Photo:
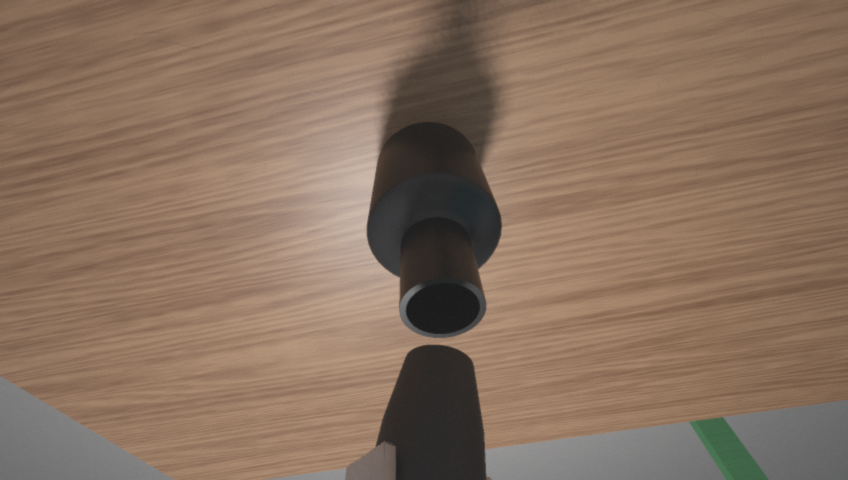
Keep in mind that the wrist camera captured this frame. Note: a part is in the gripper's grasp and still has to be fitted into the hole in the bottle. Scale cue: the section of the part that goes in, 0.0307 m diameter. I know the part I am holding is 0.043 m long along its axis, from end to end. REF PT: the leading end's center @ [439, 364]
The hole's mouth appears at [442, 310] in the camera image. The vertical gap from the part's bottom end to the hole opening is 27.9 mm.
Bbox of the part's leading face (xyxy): [405, 344, 474, 382]
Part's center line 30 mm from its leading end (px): [429, 461]
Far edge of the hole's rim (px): [445, 333]
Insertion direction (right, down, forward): [-0.04, -0.59, 0.80]
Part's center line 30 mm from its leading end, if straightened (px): [447, 459]
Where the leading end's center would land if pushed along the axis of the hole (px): [434, 305]

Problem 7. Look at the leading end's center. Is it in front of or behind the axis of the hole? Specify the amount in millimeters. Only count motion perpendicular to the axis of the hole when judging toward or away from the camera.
In front, 3.6 mm

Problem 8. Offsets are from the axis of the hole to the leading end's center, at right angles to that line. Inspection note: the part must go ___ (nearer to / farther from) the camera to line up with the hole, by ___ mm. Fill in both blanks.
Farther from, 3.6 mm

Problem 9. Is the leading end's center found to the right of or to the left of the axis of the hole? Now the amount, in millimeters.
Left, 3.5 mm

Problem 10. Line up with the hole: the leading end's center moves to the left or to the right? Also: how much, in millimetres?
Right, 3.5 mm

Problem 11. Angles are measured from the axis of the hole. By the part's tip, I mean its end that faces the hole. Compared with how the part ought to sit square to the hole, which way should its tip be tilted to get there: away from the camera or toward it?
Away from the camera

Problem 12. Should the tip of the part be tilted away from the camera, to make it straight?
Yes

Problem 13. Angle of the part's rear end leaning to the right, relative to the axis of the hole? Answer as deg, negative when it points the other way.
-10

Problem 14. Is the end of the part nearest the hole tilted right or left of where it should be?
right
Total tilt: 10 deg
